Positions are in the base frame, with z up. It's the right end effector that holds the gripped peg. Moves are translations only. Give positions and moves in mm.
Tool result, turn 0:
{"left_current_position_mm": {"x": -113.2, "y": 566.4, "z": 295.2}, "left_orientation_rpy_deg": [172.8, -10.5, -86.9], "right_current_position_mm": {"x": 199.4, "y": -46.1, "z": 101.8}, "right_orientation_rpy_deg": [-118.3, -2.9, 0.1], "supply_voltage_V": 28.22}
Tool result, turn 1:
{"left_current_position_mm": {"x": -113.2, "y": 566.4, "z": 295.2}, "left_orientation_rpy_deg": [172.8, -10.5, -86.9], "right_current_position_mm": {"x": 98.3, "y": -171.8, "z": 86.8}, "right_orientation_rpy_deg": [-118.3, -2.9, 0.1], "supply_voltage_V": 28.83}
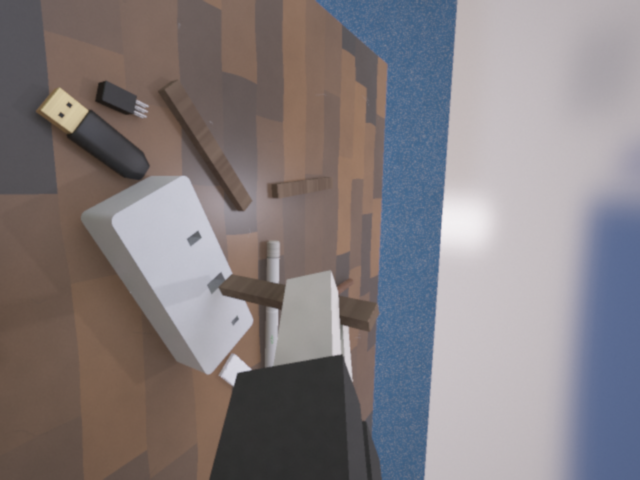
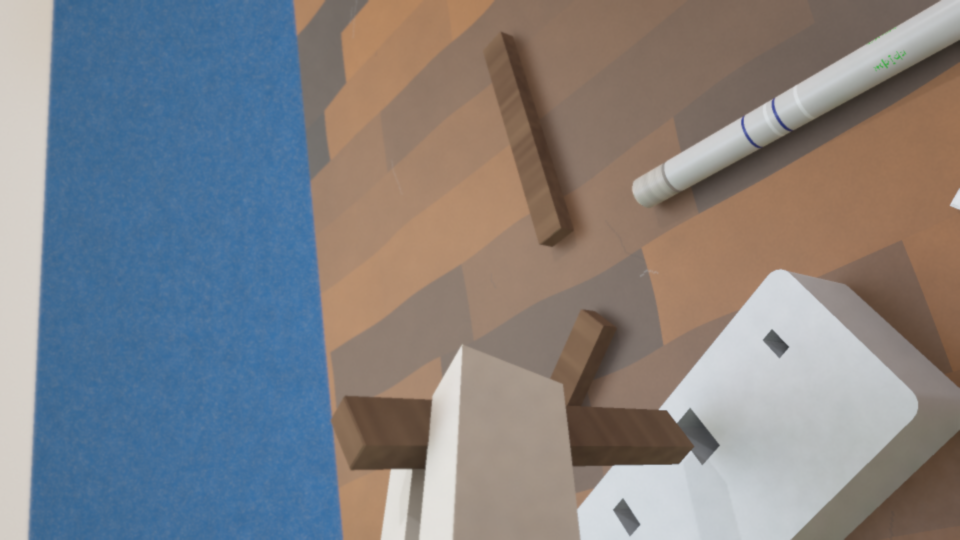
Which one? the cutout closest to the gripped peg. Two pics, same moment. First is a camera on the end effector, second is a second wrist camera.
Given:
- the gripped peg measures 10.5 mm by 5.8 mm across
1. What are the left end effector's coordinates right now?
{"x": -113.2, "y": 566.4, "z": 295.2}
